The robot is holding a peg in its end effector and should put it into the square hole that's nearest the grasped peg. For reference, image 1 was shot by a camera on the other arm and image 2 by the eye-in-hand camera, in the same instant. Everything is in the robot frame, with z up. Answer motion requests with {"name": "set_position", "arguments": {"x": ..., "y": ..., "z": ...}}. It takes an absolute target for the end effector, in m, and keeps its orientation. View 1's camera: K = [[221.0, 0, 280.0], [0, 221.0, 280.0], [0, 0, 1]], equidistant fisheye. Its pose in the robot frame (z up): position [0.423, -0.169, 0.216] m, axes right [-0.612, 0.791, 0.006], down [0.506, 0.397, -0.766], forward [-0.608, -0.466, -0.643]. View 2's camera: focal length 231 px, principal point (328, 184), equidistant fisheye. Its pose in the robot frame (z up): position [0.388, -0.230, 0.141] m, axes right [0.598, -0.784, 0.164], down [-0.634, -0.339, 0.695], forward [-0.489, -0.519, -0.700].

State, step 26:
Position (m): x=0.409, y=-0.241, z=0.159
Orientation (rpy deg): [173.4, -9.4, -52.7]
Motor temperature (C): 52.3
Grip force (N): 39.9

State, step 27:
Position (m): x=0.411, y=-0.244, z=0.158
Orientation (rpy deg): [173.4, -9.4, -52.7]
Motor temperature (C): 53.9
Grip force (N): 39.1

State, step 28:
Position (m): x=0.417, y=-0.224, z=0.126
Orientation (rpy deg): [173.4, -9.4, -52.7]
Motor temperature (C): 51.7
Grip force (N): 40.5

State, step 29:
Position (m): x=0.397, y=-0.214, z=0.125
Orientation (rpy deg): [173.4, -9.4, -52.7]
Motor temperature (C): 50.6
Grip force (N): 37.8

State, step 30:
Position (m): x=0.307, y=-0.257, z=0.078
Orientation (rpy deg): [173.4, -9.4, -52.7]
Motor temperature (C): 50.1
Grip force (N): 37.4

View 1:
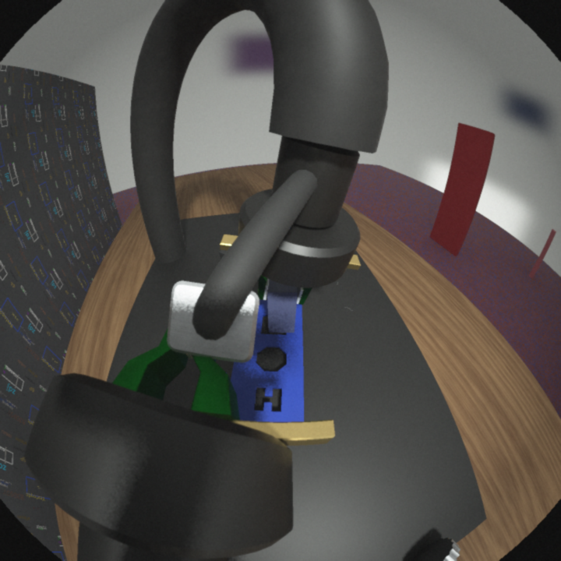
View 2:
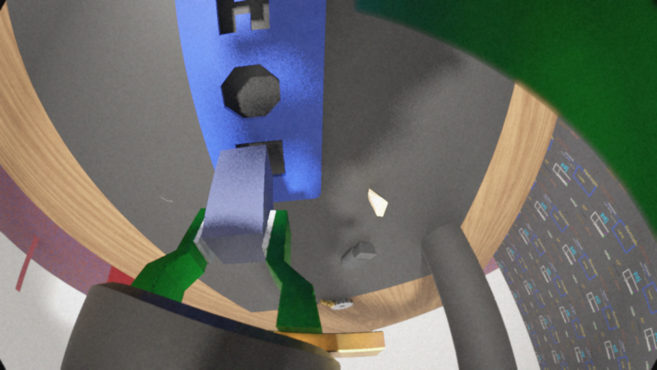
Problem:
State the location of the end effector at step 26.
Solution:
x=0.409, y=-0.241, z=0.159
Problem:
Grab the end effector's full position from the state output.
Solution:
x=0.307, y=-0.257, z=0.078
